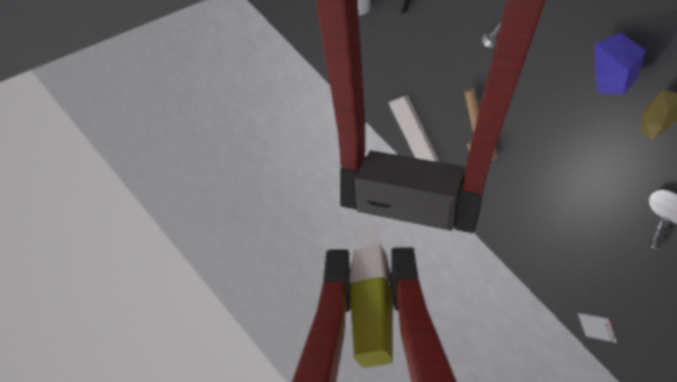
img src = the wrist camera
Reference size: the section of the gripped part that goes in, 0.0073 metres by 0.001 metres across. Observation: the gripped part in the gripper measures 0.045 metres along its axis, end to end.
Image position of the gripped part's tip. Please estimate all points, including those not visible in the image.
(369, 226)

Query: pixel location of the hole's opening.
(379, 205)

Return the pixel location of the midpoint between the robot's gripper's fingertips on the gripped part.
(370, 264)

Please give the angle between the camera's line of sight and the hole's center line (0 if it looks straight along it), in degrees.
46°

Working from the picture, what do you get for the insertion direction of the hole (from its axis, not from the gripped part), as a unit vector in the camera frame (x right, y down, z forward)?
[0.33, -0.68, 0.65]

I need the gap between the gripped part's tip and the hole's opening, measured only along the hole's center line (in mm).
10.3 mm

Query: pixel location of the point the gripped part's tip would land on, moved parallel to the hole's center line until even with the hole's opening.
(379, 204)

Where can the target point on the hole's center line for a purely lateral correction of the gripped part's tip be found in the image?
(369, 226)

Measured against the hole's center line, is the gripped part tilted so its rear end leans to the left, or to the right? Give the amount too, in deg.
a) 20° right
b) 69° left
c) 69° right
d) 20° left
a

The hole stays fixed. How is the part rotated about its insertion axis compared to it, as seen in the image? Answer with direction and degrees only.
counterclockwise 17 degrees

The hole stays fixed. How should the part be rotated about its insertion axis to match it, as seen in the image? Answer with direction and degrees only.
clockwise 17 degrees
